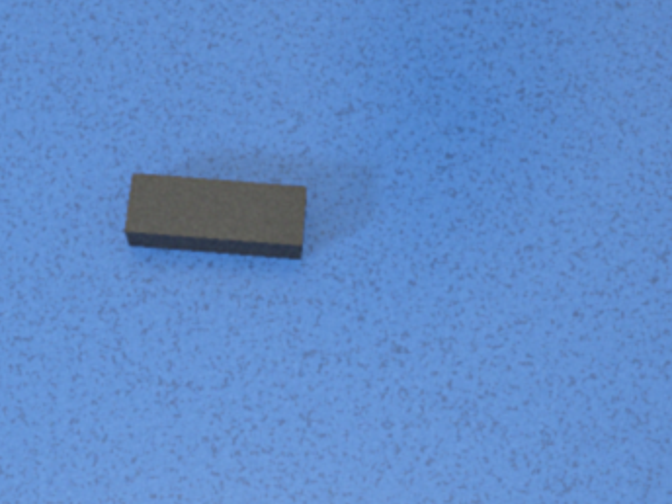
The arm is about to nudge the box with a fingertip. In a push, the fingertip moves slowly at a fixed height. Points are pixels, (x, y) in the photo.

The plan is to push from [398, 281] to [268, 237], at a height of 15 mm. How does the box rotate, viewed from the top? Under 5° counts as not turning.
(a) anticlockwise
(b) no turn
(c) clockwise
b

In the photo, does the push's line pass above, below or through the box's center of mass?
Through it

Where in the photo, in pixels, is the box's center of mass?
[217, 216]
